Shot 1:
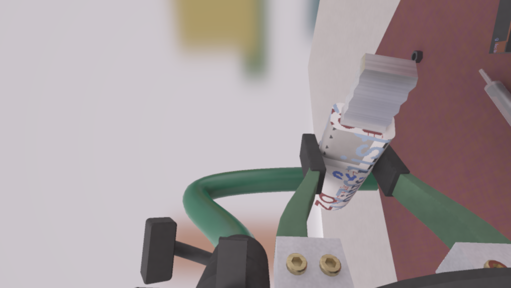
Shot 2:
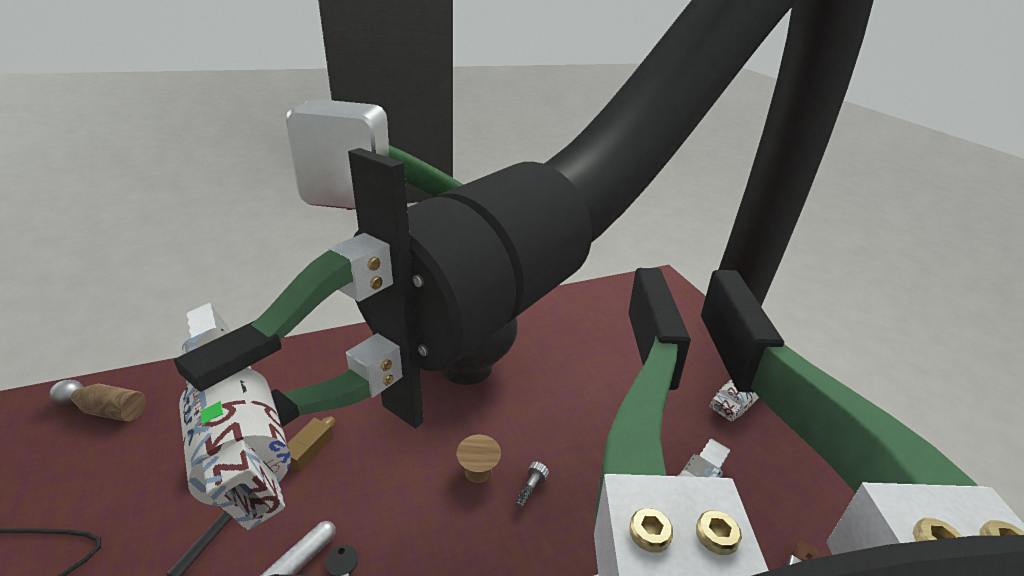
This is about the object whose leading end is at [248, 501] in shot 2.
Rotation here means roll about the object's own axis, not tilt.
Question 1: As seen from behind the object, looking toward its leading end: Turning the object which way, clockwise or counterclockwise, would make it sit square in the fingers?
counterclockwise
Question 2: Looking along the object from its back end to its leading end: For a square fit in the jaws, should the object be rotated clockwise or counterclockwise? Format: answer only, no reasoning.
counterclockwise
